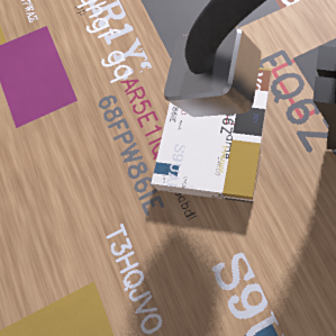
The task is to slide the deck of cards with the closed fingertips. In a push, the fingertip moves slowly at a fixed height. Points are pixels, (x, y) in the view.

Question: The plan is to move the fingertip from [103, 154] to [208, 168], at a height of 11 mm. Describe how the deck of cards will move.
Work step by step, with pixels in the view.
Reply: In the view, it goes mostly right.
The center of mass is at [215, 128].
The push's line passes below the center of mass.
Pushing right, below the center of mass, turns it counterclockwise.
Answer: It slides, and turns counterclockwise by about 35° (seen from above).
